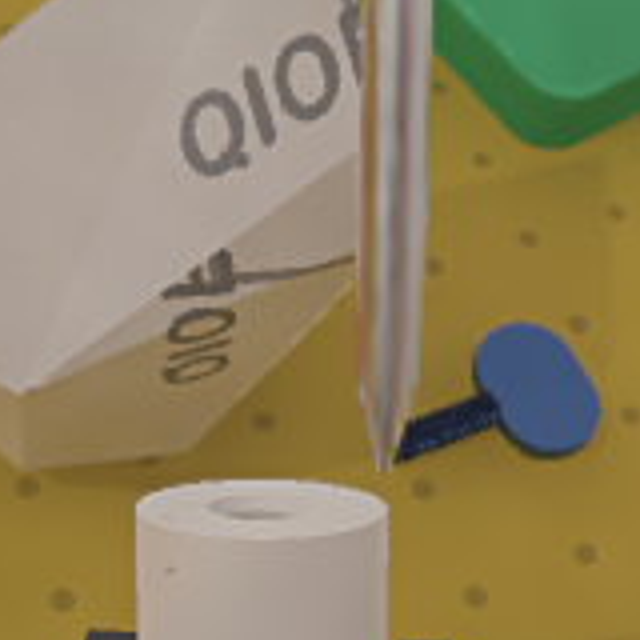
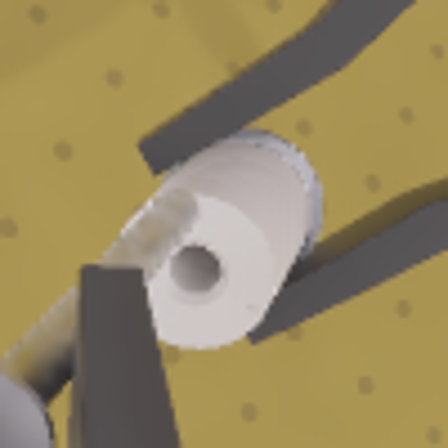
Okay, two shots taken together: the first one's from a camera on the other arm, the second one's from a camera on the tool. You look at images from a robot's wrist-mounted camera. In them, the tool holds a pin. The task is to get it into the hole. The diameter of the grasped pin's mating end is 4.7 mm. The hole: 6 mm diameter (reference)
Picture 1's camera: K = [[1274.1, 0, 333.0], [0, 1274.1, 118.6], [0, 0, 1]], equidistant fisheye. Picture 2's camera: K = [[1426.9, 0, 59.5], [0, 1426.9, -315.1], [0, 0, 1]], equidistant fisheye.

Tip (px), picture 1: (384, 472)
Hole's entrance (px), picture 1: (261, 506)
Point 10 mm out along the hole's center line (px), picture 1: (261, 374)
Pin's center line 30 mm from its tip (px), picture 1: (396, 37)
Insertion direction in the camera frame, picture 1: [-0.01, 1.00, -0.06]
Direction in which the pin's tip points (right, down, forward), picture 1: [-0.03, 1.00, -0.01]
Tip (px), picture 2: (190, 195)
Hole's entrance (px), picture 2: (193, 272)
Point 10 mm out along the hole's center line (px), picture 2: (171, 302)
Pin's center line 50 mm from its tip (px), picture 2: (60, 343)
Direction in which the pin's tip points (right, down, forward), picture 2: [0.28, 0.12, 0.95]
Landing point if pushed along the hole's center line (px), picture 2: (198, 185)
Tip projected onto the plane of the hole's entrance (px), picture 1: (383, 526)
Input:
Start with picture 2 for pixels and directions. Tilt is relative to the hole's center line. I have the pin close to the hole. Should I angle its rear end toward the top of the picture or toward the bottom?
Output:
Bottom
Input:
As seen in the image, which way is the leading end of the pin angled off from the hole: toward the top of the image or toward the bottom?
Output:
bottom
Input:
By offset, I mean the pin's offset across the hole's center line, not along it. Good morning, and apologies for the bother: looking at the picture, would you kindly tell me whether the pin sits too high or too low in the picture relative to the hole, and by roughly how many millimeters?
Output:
Too high, by 10 mm
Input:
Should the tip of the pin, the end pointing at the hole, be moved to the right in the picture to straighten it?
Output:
Yes
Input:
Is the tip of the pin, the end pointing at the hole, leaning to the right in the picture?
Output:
No
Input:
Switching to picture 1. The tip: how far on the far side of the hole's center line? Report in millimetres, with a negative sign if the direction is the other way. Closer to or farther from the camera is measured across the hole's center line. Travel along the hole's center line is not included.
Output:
-6
